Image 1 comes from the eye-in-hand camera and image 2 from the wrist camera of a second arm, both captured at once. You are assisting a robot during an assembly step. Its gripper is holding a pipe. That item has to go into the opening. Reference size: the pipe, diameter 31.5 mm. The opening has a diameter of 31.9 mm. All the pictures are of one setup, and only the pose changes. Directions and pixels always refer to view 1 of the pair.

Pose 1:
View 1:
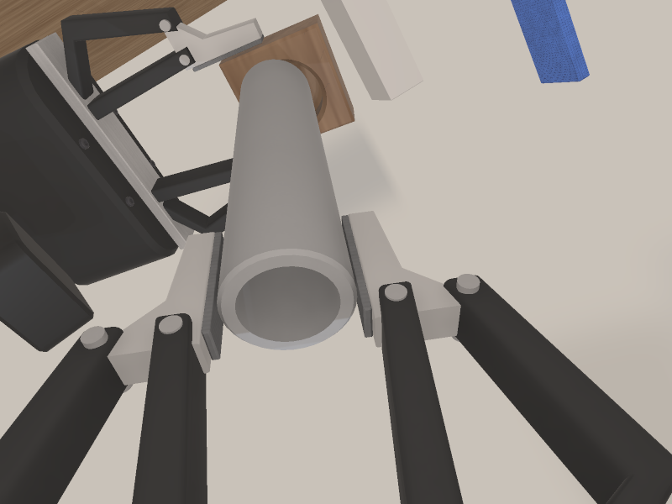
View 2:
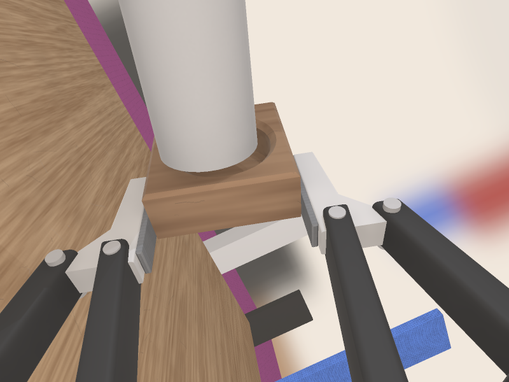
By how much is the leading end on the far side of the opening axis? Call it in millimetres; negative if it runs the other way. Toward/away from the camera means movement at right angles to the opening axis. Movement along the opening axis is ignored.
-1.2
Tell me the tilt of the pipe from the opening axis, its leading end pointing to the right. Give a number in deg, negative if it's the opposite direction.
-6.1
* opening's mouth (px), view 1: (287, 99)

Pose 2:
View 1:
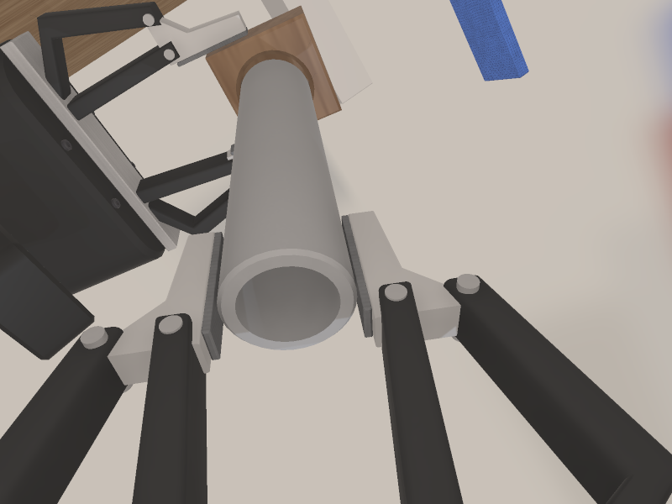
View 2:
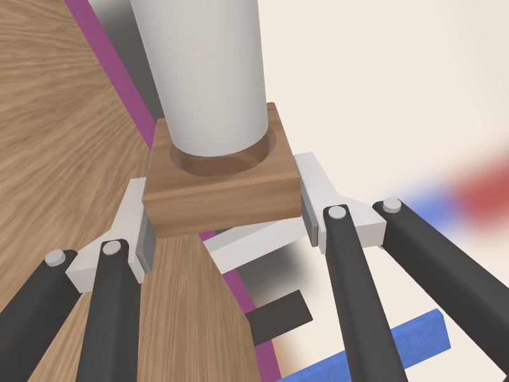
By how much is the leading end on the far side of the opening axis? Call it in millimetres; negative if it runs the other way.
0.0
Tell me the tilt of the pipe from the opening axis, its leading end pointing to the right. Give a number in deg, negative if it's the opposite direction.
0.0
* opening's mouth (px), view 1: (275, 90)

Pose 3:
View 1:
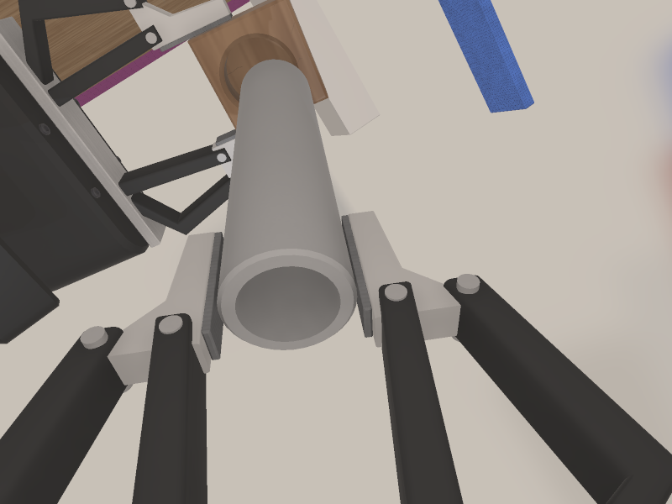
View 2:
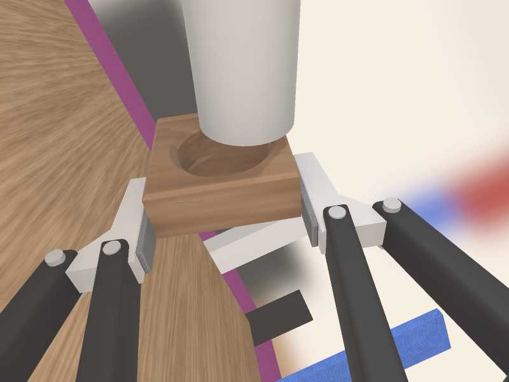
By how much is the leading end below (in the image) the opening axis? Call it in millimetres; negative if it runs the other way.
7.2
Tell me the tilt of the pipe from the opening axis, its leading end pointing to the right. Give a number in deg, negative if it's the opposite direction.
-1.1
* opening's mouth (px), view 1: (259, 76)

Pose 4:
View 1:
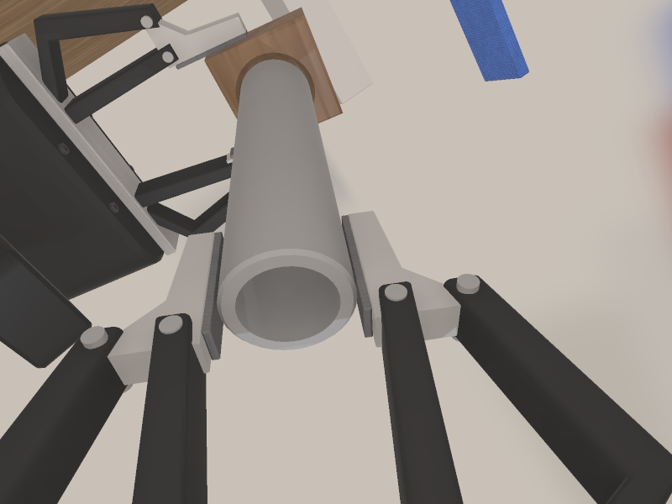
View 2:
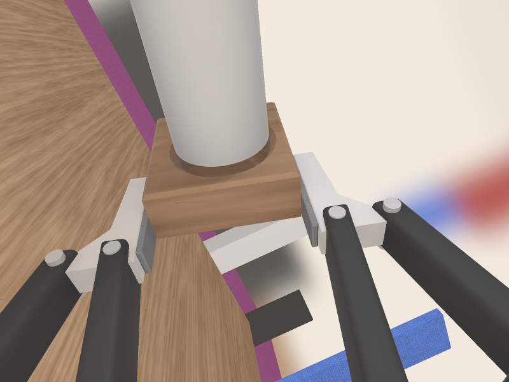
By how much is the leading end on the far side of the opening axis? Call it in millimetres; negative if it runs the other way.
0.0
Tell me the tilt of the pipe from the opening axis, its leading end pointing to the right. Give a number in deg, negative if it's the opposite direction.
0.0
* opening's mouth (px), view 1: (275, 93)

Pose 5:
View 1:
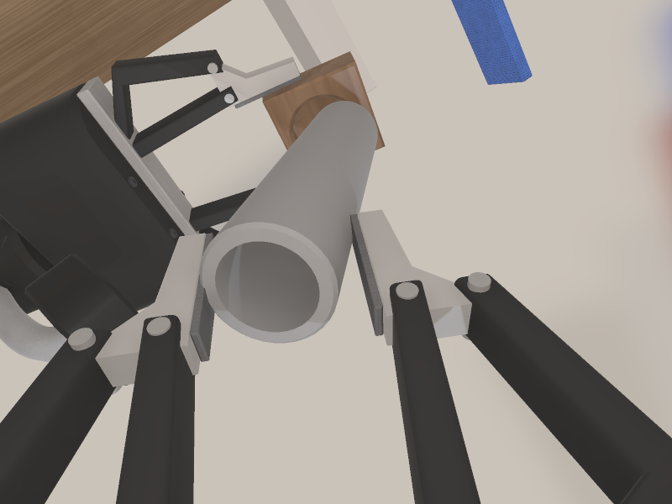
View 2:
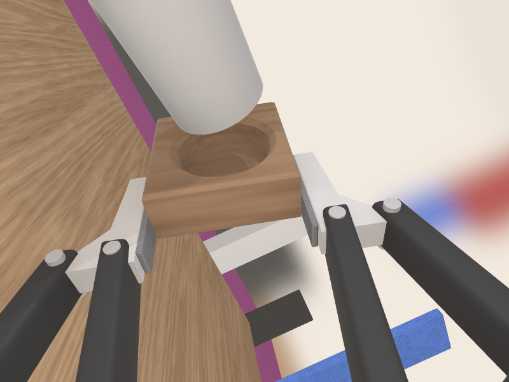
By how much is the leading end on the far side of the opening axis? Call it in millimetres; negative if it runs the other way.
-0.3
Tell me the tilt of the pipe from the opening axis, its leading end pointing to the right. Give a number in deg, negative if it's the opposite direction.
12.0
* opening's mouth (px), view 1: (325, 130)

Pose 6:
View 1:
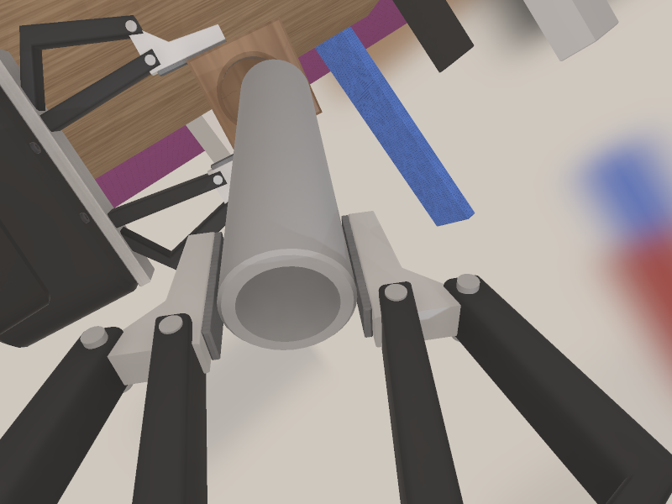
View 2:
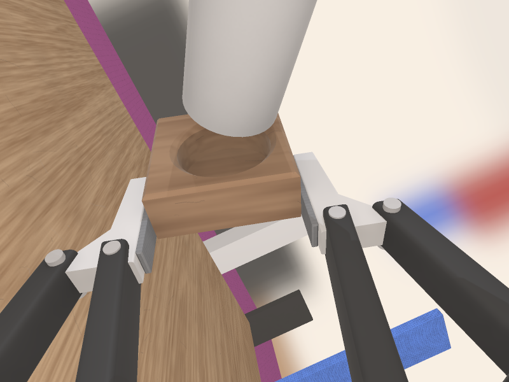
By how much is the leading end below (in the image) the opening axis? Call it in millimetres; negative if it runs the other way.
1.5
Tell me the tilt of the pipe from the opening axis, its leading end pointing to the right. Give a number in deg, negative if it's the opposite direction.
5.2
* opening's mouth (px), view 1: (256, 92)
